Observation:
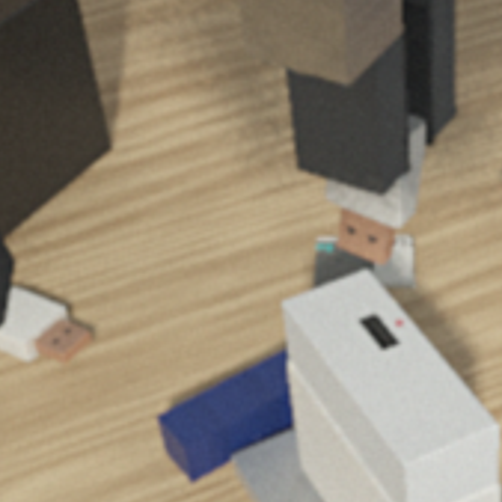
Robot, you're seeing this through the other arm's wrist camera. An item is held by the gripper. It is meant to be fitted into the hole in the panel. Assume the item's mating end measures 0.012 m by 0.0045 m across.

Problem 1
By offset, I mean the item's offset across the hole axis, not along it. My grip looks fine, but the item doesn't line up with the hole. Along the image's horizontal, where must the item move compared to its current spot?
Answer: To the right of it.

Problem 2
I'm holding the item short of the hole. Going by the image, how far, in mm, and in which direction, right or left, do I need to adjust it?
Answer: 2.0 mm, right

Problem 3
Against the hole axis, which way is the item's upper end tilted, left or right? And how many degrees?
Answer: 9° right

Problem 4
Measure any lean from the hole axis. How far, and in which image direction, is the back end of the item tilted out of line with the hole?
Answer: 9° to the right

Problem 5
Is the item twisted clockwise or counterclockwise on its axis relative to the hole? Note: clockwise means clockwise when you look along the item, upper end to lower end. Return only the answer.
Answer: Counterclockwise

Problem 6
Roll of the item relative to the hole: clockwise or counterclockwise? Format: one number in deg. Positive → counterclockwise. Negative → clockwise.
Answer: +33

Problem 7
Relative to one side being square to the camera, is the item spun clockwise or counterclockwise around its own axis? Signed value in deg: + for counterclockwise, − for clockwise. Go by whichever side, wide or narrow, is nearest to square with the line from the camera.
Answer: -26

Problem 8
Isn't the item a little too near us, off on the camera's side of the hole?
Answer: No

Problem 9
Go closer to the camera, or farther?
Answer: Closer.

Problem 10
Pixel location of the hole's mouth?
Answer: (379, 331)

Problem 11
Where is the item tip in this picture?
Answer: (364, 251)

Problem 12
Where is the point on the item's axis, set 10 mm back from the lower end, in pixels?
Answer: (369, 214)

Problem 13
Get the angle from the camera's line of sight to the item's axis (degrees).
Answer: 55

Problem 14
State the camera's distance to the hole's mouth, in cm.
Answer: 31.0 cm

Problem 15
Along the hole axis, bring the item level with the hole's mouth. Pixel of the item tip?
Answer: (369, 321)
